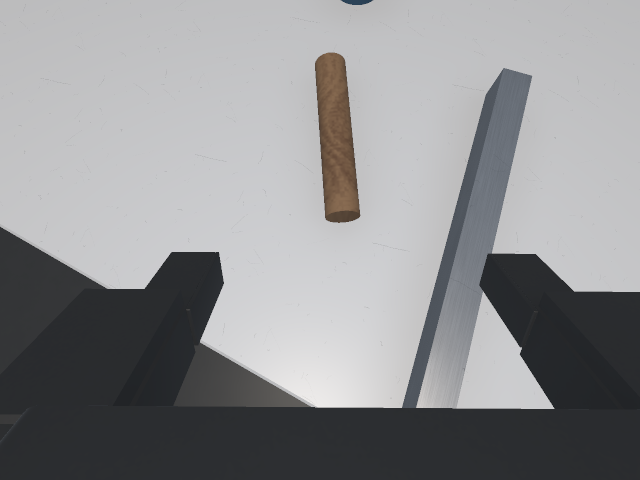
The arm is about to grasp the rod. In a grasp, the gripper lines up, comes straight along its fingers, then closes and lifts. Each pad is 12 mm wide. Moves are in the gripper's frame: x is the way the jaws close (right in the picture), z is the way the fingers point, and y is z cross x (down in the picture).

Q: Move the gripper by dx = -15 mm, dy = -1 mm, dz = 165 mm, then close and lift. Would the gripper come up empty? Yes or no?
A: No

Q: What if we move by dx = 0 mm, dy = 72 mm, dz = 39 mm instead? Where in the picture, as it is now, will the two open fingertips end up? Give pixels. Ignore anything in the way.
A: (259, 340) and (421, 341)

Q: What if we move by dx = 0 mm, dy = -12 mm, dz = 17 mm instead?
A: (229, 212) and (471, 213)

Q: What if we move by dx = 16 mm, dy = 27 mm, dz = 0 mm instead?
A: (275, 329) and (510, 331)
